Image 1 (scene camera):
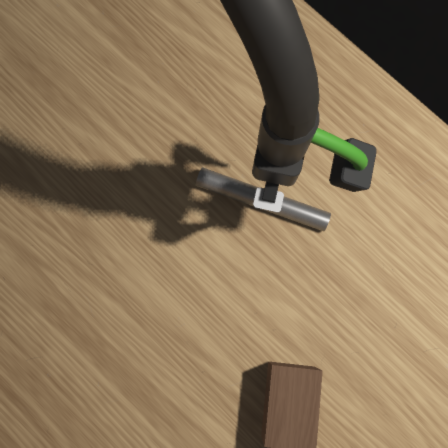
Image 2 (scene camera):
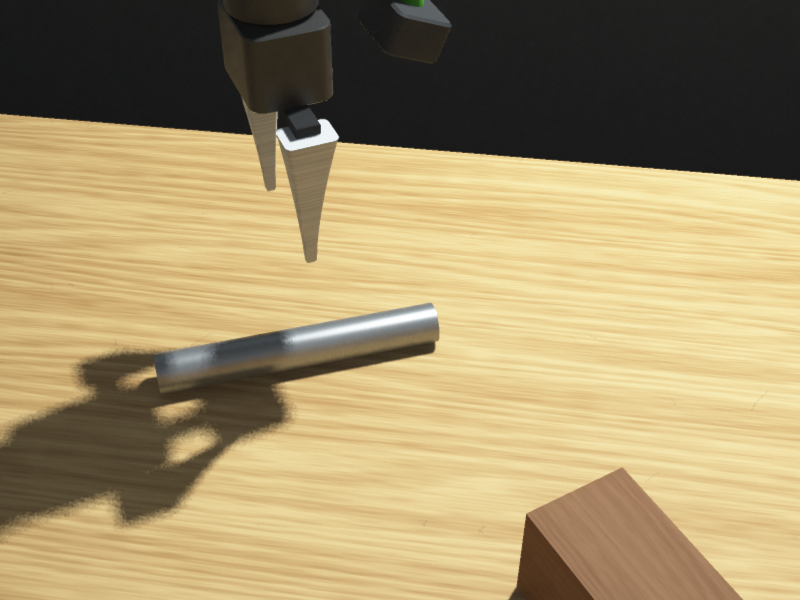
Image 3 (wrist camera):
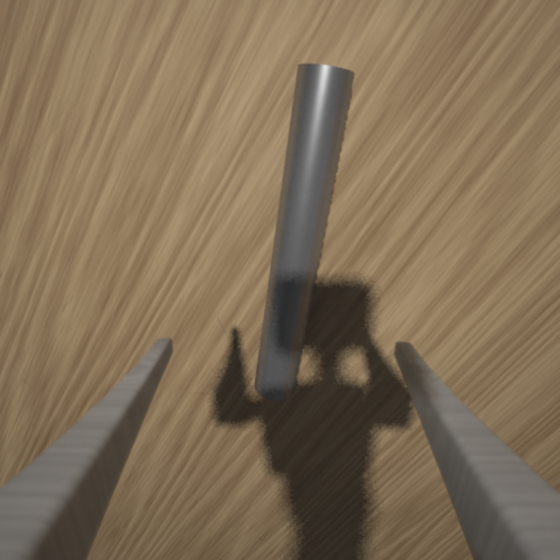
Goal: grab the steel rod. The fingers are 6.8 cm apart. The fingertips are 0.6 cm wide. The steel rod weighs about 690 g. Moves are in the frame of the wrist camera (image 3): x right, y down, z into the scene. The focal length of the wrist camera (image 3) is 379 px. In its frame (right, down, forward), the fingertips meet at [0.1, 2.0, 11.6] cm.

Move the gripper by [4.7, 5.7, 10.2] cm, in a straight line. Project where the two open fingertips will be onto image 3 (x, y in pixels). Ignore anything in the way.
[304, 413] and [423, 415]

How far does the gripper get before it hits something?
All the way

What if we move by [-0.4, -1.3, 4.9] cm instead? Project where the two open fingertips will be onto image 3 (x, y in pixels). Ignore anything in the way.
[195, 295] and [351, 297]
